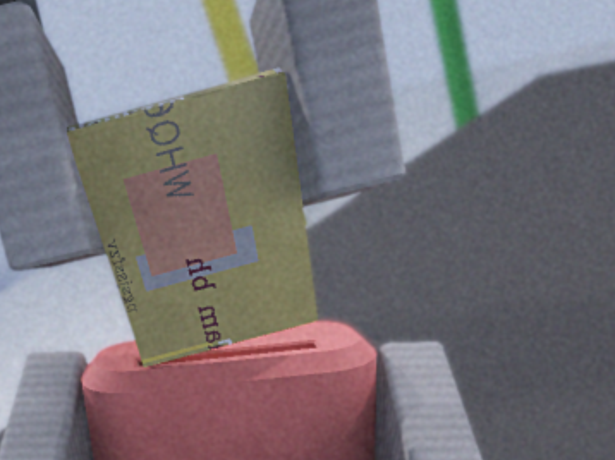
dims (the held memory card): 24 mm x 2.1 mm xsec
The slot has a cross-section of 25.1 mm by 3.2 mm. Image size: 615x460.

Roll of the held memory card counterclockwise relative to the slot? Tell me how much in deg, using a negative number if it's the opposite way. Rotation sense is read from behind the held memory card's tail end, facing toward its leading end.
1
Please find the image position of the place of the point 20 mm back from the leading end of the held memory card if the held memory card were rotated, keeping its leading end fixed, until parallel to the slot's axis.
[218, 187]
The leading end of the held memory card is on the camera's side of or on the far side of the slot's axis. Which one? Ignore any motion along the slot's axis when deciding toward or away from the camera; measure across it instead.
camera's side
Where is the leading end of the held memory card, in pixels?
[229, 341]
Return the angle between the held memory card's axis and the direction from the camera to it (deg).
56
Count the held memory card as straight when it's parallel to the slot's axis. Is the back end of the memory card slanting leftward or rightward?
It slants leftward.
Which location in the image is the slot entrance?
[227, 352]
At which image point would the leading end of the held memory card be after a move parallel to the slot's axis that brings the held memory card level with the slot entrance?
[230, 358]
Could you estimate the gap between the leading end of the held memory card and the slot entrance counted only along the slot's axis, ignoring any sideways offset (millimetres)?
2.4
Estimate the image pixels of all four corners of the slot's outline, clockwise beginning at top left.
[137, 358], [313, 340], [319, 346], [137, 365]
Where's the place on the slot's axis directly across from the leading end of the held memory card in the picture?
[225, 336]
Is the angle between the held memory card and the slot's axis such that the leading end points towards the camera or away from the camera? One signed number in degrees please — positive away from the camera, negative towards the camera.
18
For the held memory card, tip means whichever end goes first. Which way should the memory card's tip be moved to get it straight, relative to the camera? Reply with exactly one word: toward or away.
toward
